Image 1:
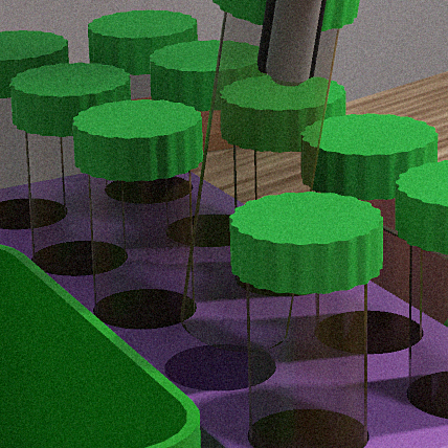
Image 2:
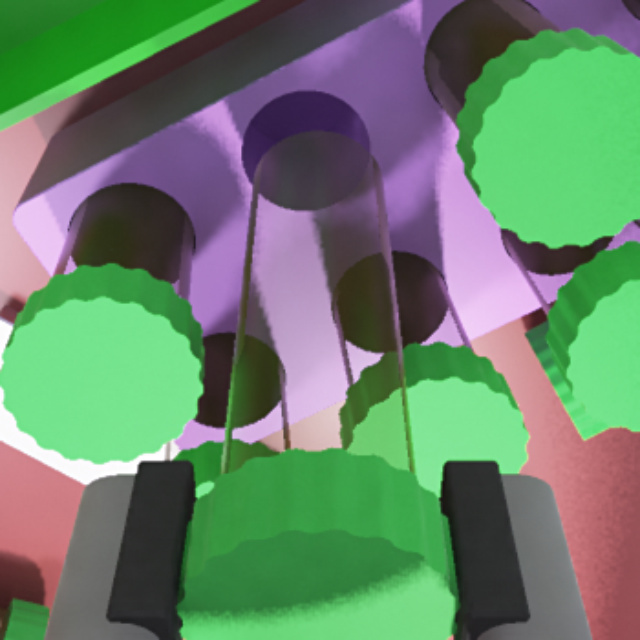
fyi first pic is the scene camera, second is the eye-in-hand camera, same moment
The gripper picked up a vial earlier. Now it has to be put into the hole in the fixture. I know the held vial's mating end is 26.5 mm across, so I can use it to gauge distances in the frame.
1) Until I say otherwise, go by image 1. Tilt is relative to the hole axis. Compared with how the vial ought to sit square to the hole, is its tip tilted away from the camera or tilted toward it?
Away from the camera

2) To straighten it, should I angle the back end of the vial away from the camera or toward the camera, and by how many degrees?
Away from the camera, 5.0 degrees

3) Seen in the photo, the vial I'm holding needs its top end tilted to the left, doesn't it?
Yes

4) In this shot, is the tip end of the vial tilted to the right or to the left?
It's tilted to the left.

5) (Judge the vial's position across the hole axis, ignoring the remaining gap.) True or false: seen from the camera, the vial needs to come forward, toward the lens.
True

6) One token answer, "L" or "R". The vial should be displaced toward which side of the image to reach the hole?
L
